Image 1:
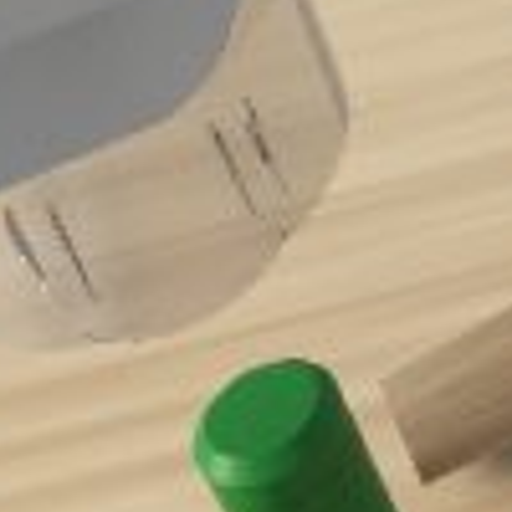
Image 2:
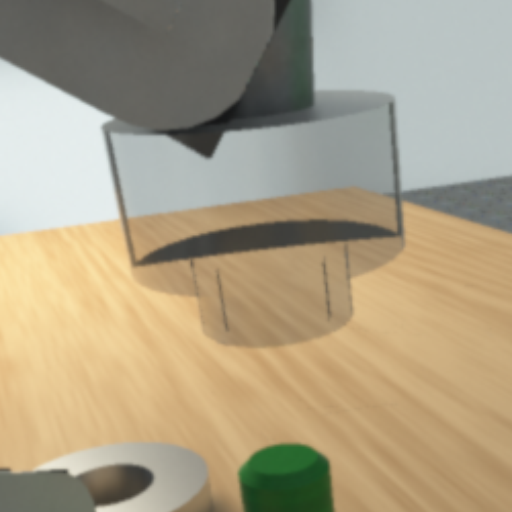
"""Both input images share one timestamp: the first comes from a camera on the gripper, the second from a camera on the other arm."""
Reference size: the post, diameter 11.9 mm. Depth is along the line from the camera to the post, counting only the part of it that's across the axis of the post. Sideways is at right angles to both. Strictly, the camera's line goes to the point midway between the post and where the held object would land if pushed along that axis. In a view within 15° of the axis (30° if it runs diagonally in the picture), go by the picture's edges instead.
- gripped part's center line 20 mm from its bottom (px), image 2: (255, 151)
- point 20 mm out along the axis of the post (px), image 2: (265, 307)
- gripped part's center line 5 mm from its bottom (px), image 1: (147, 197)
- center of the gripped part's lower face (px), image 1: (169, 243)
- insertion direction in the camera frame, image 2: [0.06, 0.91, 0.41]
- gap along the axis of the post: 17.7 mm
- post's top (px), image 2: (282, 458)
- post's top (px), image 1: (260, 409)
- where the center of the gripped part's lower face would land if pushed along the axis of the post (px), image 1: (247, 394)
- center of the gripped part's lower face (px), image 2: (278, 320)
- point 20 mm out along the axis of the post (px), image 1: (172, 235)

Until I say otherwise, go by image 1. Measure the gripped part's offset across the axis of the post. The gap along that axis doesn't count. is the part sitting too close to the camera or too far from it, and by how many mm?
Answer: too far from the camera, 2.2 mm

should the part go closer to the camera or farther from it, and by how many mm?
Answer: closer to the camera, 2.2 mm
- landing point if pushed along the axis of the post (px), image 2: (293, 451)
